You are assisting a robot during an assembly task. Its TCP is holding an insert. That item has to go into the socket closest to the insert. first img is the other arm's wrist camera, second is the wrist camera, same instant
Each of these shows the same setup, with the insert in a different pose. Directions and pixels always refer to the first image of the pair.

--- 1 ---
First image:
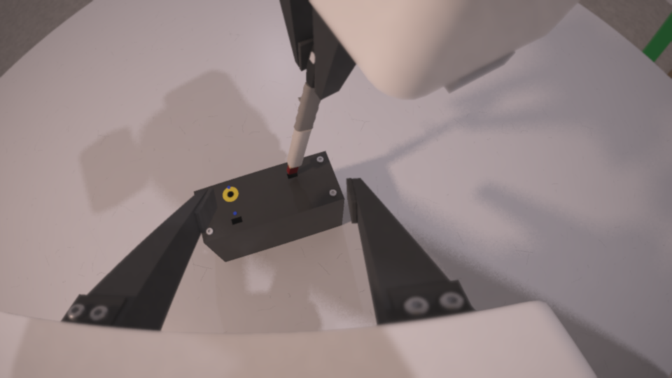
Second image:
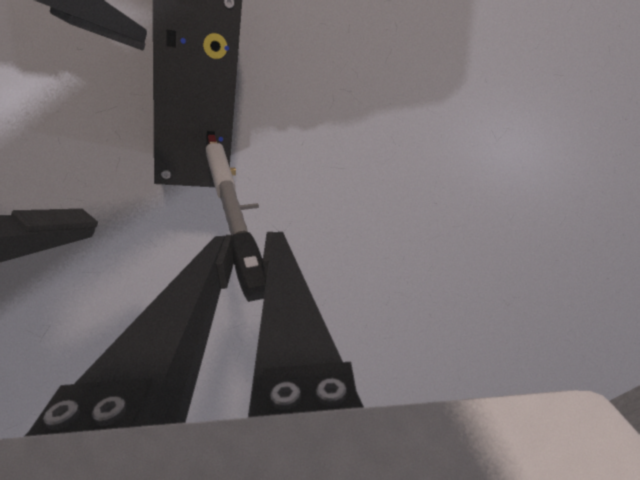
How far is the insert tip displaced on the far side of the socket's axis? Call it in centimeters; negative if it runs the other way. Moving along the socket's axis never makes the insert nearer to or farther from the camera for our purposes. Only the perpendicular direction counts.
0.01
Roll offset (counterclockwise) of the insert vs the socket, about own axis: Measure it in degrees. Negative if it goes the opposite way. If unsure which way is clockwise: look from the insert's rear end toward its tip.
7
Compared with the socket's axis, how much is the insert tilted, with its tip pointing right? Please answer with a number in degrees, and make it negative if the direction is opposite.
-16
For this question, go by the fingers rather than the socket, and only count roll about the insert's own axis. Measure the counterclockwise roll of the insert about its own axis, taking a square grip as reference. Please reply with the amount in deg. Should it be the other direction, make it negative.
-10
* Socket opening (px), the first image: [292, 175]
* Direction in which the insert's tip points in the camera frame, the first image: [-0.26, 0.59, 0.76]
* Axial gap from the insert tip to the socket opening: 0.41 cm

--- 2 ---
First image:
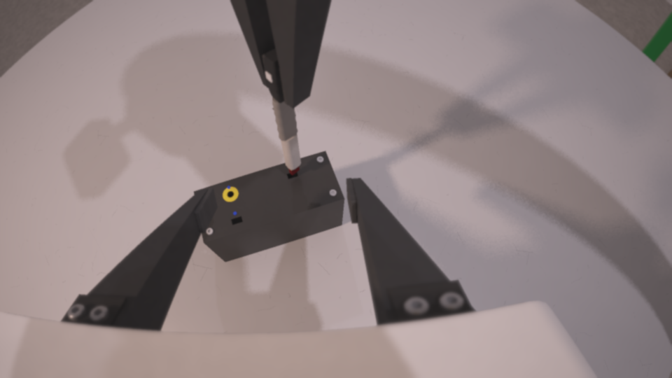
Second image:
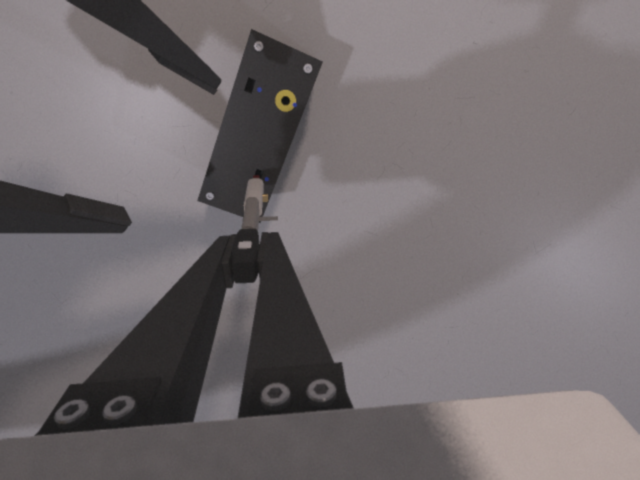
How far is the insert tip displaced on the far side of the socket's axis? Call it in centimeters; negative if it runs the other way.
0.03
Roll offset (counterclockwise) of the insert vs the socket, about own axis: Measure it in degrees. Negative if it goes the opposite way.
23
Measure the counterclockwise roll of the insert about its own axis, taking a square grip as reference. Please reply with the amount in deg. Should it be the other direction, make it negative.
-3
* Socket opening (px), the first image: [292, 175]
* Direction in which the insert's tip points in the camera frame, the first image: [-0.02, 0.47, 0.88]
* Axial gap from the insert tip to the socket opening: 0.39 cm

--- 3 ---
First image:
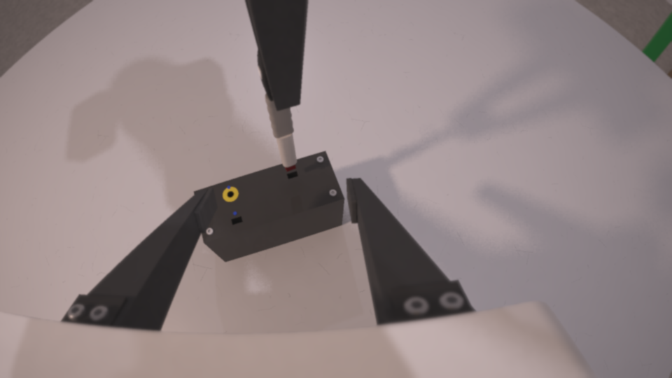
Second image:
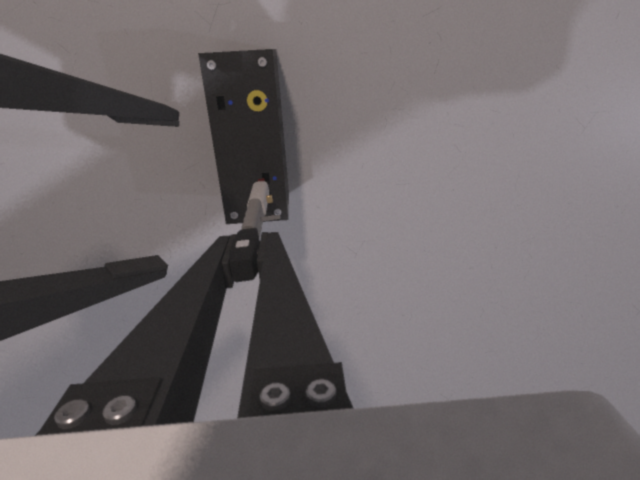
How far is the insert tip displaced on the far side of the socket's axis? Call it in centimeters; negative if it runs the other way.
-0.12
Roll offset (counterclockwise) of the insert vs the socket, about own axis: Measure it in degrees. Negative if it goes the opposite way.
4
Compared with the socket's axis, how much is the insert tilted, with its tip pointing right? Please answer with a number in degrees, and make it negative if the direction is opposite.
0
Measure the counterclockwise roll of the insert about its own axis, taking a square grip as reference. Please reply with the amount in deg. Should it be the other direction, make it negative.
4
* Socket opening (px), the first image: [292, 175]
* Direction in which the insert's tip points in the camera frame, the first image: [-0.02, 0.43, 0.90]
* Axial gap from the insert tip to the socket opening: 1.10 cm

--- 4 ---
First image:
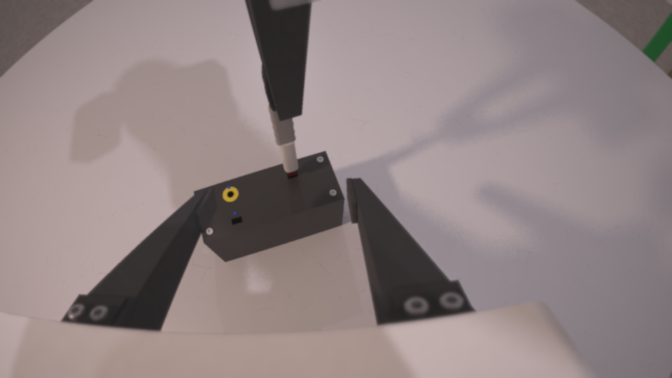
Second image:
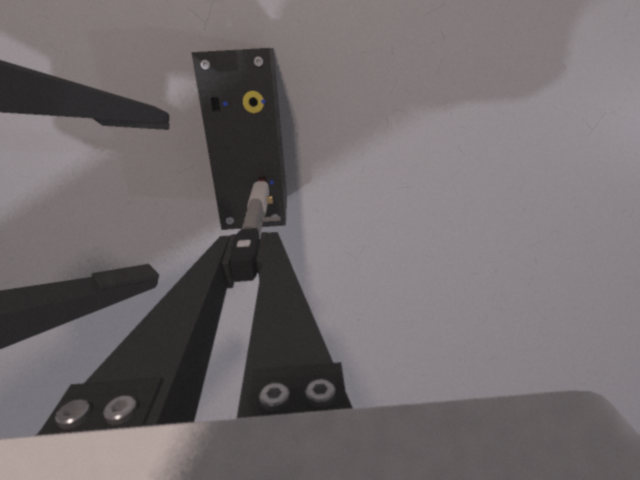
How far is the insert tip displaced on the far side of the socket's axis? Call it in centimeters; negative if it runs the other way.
0.00
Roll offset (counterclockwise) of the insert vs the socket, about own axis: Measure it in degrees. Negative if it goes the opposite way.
0
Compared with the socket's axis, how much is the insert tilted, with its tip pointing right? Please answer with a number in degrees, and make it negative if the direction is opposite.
0
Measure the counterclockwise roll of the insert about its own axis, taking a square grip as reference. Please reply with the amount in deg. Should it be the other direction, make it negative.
0
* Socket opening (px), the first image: [292, 175]
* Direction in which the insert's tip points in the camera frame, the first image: [-0.02, 0.43, 0.90]
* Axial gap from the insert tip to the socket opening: 0.21 cm
